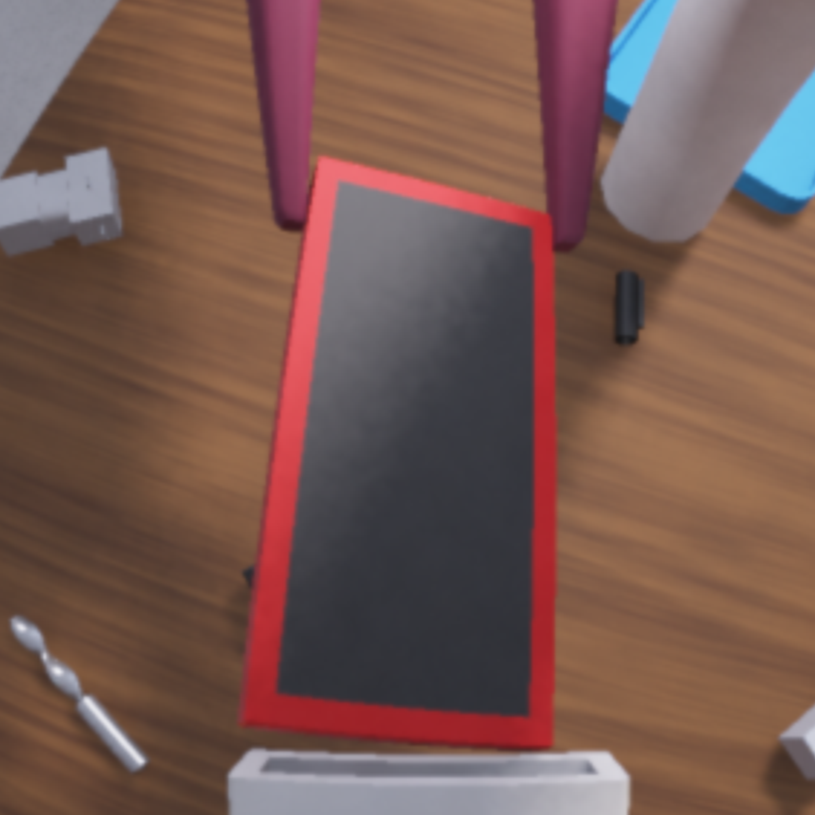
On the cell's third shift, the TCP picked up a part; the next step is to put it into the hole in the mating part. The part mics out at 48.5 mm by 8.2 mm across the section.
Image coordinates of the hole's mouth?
(428, 769)
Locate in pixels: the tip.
(397, 742)
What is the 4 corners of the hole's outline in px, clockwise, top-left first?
(269, 756), (587, 758), (599, 774), (257, 772)
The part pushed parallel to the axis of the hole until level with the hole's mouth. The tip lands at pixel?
(397, 768)
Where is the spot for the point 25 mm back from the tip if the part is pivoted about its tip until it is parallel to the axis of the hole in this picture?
(398, 582)
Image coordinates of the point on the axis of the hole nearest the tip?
(428, 743)
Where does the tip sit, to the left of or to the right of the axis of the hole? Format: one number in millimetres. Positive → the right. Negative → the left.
-4.8
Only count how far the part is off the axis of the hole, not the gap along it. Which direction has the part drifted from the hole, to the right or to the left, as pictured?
It has drifted to the left.
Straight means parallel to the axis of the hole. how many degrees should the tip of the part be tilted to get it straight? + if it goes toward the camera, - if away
-17°
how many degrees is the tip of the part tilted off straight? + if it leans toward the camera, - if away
+17°
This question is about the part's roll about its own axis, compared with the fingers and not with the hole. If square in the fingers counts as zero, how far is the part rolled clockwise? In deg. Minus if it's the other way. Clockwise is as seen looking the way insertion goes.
-6
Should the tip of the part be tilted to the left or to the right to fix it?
The tip should be tilted to the right.
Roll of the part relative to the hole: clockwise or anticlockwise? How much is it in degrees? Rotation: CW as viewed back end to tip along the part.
18 degrees anticlockwise
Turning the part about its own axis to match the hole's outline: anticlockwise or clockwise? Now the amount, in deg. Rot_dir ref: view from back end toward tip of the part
18 degrees clockwise
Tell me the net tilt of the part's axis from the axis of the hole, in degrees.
17
